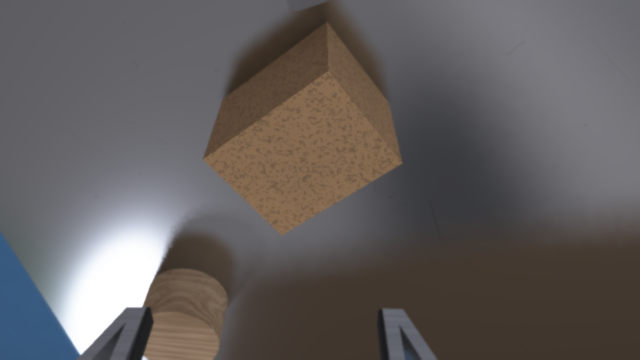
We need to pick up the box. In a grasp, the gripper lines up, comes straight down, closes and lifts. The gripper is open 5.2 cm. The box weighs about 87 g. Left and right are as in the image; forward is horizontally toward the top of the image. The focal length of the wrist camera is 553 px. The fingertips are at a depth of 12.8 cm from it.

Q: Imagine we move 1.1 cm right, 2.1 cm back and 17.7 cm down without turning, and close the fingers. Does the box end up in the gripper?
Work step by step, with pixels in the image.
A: Open fingertips: (266, 80) and (367, 81)
Their height above the table: 4.2 cm
Way in: clear.
The fingers overlap it by 2.6 cm from their tips.
They meet a corner or a slope.
That's too steep for friction to hold.
Answer: No
